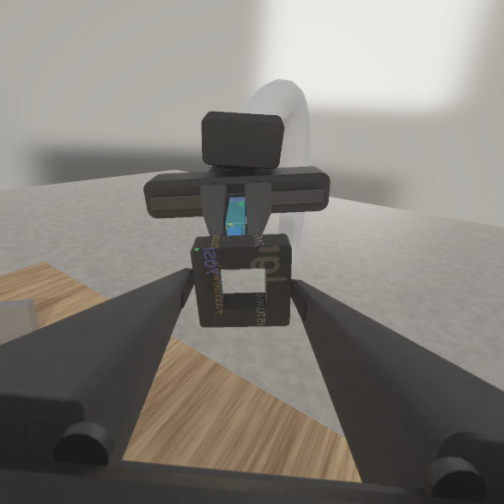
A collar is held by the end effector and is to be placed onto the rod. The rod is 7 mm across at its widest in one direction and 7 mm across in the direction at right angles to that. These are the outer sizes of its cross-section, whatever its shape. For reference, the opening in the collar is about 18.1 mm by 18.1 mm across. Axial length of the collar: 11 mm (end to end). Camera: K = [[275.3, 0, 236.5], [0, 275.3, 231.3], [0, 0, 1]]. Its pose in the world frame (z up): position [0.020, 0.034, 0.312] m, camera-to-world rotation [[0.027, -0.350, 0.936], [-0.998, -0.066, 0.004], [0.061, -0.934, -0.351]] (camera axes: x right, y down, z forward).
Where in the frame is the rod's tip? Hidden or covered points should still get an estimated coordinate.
(232, 264)
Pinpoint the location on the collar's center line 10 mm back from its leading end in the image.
(242, 288)
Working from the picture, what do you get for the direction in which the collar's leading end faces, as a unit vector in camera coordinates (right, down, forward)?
[0.03, -0.40, 0.92]
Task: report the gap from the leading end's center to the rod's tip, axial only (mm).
8.3 mm
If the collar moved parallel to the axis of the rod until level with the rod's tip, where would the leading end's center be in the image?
(243, 264)
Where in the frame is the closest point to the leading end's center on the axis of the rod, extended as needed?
(231, 275)
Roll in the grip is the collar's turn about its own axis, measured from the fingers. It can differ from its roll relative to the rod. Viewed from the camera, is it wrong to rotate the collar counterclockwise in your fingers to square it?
Yes
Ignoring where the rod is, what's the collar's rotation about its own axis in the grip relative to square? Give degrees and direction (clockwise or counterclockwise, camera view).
9° counterclockwise
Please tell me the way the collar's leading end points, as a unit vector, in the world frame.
[1.00, 0.00, 0.05]
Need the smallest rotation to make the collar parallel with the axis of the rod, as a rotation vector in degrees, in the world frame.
[0, 0, 0]
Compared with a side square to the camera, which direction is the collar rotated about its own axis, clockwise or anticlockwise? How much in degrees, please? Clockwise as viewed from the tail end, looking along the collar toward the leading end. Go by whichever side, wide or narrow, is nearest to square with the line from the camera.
anticlockwise, 3 degrees
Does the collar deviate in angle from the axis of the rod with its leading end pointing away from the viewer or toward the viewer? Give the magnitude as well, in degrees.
0 degrees
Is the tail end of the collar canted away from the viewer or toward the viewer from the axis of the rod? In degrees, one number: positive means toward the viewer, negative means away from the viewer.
0
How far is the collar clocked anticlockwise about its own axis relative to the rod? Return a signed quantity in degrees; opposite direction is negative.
0
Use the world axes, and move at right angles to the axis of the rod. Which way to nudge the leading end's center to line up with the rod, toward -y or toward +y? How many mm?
+y, 4.6 mm
